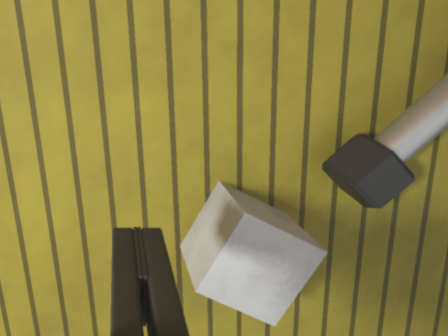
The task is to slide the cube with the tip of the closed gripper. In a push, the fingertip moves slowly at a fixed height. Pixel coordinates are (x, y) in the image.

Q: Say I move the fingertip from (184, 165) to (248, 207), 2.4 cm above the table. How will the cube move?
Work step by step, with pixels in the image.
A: In the image, it goes mostly right.
The center of mass is at (245, 248). Projected to the push's height, it's at (242, 245).
The push's line passes above the center of mass.
Pushing right, above the center of mass, turns it clockwise.
Answer: It slides, and turns clockwise by about 30° (seen from above).
